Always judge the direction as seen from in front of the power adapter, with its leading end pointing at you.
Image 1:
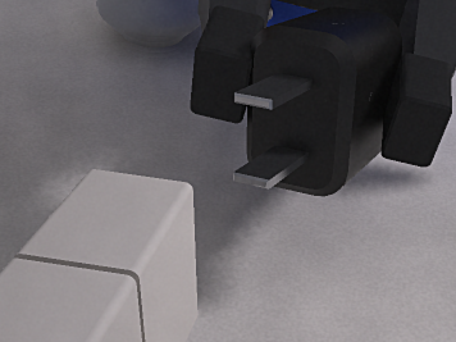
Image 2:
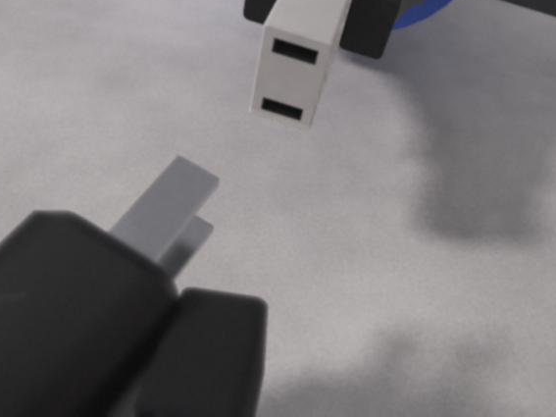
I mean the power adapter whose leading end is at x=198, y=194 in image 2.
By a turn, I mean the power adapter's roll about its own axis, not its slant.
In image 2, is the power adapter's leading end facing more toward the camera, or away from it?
Away

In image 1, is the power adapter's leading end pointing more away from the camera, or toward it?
Toward

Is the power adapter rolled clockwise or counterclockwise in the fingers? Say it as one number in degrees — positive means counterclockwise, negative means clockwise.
10

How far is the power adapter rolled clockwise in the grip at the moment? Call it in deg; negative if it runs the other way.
-10
